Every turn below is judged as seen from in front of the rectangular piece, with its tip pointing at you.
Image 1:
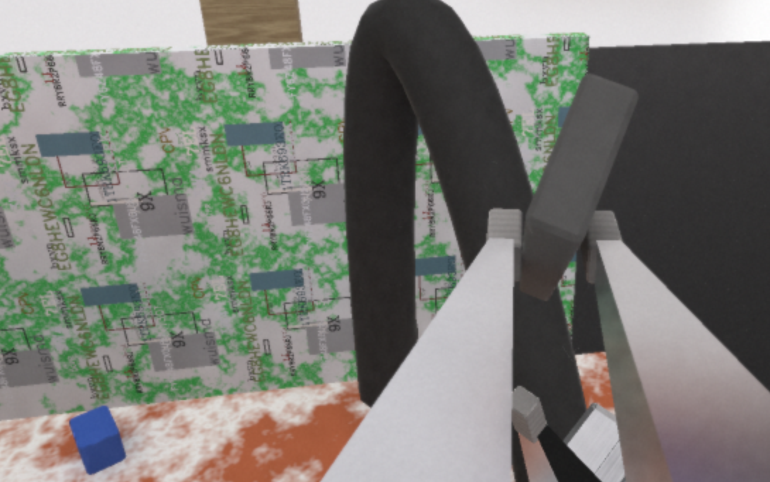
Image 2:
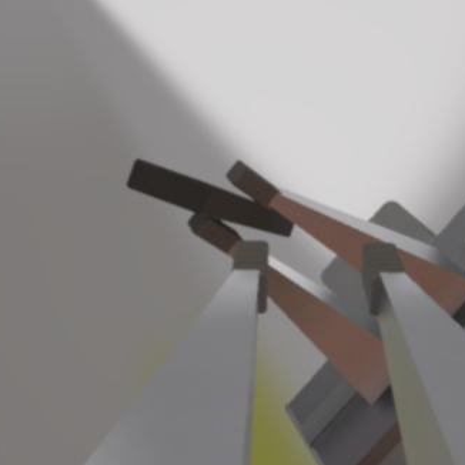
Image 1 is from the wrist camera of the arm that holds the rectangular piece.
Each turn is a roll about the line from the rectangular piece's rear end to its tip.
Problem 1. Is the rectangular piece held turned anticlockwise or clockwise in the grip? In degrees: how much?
anticlockwise, 21°
